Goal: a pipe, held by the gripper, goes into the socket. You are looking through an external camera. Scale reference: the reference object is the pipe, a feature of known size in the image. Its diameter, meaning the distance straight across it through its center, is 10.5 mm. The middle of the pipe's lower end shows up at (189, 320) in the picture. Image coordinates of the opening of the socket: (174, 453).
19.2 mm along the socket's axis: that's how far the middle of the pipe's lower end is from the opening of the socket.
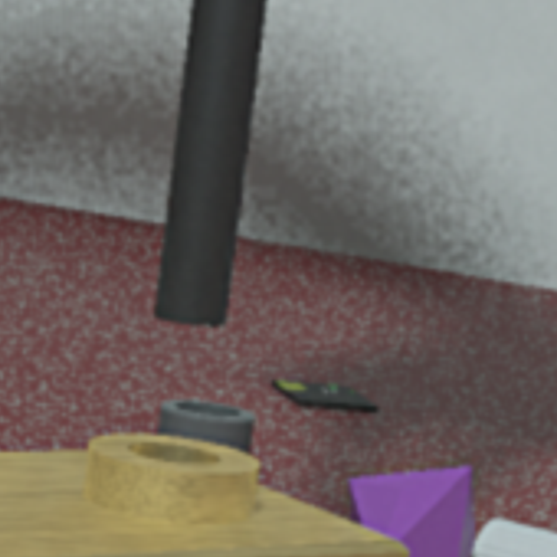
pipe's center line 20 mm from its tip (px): (207, 180)
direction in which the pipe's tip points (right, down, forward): [-0.12, 0.98, 0.17]
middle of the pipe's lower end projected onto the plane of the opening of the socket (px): (173, 451)
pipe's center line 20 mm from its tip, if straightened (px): (207, 180)
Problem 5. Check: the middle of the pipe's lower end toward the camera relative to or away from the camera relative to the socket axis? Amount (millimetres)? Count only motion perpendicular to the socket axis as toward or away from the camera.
Unclear from this view: probably between 7 mm toward and 3 mm away. A closer look or another angle would help.
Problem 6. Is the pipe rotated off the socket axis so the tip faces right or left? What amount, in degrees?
0°
